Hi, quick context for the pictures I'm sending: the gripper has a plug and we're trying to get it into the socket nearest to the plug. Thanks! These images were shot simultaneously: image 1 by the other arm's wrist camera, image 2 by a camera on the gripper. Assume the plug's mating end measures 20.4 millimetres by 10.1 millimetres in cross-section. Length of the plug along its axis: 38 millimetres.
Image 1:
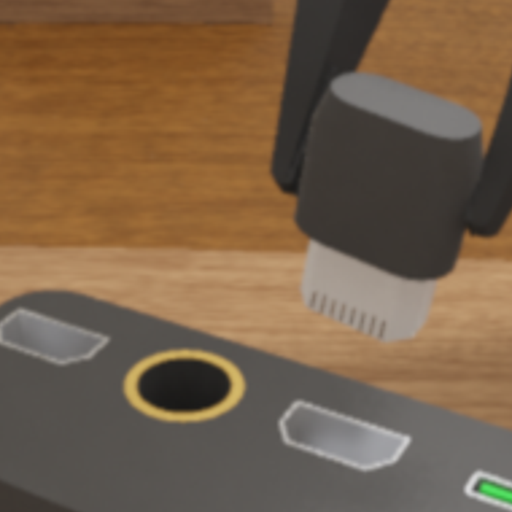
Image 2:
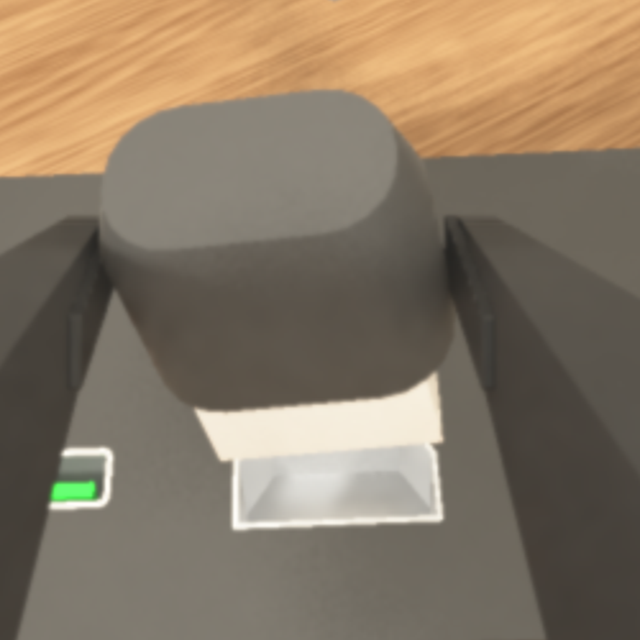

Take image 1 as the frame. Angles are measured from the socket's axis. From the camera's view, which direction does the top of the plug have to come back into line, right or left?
Left
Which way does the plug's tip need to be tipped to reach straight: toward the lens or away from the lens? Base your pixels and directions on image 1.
Toward the lens, by 3°.
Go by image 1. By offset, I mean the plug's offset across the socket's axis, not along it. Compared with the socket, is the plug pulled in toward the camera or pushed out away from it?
Pushed out
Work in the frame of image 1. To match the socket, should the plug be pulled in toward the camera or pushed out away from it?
Pulled in
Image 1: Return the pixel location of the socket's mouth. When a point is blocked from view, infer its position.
[339, 437]
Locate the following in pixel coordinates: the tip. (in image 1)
[358, 311]
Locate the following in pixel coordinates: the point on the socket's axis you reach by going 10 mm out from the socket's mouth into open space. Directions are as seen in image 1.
[343, 390]
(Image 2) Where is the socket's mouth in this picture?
[335, 467]
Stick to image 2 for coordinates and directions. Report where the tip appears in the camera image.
[329, 397]
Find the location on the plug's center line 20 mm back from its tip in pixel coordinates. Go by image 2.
[290, 287]
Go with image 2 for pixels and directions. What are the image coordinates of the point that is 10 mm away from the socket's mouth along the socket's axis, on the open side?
[332, 424]
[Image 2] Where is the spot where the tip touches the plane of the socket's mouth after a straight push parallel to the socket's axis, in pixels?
[337, 504]
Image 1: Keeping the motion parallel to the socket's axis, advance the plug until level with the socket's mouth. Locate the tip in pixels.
[348, 425]
